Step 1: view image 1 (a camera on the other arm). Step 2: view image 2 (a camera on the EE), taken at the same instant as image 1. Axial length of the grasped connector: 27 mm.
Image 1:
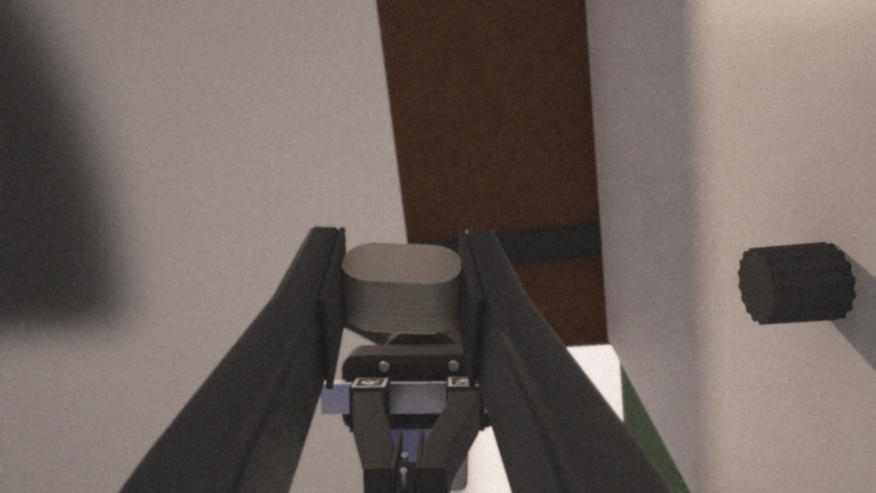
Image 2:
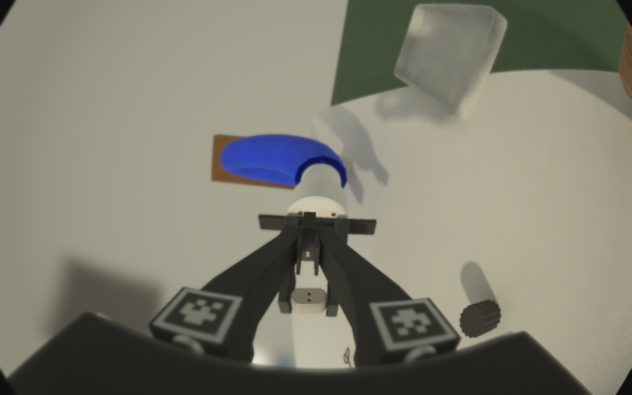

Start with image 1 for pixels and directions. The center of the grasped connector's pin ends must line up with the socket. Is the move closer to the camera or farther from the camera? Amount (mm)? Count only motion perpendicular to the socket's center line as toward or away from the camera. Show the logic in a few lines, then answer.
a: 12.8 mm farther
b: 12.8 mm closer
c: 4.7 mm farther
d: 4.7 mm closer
Image 1: tip at (404, 462), socket at (404, 315)
Image 2: tip at (308, 251), socket at (309, 296)
Let g be the gap along the axis, d the offset away from image 1's camera, and s the offset to the right in image 1
s ≈ 0.0 mm
In image 1 it looks 42.8 mm out along the axis: 0.78 g - 0.62 d = 42.8
In image 2 it looks 25.7 mm out along the axis: 0.42 g - 0.9 d - 0.12 s = 25.7
Solving: g = 51.1 mm, d = -4.7 mm
Answer: c

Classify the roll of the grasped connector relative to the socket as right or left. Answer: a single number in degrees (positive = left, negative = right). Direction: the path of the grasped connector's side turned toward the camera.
-2

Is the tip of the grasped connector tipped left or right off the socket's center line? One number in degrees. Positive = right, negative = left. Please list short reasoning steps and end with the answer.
Tip at (404, 462)
10 mm back along its center line: (405, 482)
If it were straight, that would be at (404, 483)
The difference has a component of 1.6 px right
At about 3.29 px/mm, that's 1.6 / 3.29 = 0.5 mm
Its rear end leans asin(0.5 / 10) = 3° that way, so its tip points left
Answer: -3

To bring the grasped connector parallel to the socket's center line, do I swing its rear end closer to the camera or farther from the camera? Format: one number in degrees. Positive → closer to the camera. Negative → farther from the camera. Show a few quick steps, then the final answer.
Tip at (404, 462)
10 mm back along its center line: (405, 482)
If it were straight, that would be at (404, 483)
The difference has a component of 0.6 px farther from the camera
At about 3.02 px/mm, that's 0.6 / 3.02 = 0.2 mm
Its rear end leans asin(0.2 / 10) = 1° that way, so its tip points closer to the camera
Answer: 1

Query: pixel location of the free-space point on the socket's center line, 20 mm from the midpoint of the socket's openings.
(404, 373)

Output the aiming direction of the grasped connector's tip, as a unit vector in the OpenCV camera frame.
[-0.01, -0.85, -0.53]

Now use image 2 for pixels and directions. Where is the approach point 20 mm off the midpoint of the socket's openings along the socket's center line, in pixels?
(308, 284)

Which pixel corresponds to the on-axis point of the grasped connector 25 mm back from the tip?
(309, 222)

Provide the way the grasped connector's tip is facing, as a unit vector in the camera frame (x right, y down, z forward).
[-0.05, 0.76, 0.65]

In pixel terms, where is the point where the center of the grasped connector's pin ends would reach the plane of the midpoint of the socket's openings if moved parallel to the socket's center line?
(309, 291)

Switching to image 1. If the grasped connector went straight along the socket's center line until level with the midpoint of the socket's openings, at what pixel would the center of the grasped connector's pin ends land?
(404, 327)

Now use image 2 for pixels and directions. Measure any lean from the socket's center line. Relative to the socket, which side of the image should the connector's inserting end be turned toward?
Right

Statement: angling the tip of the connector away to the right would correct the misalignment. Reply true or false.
true
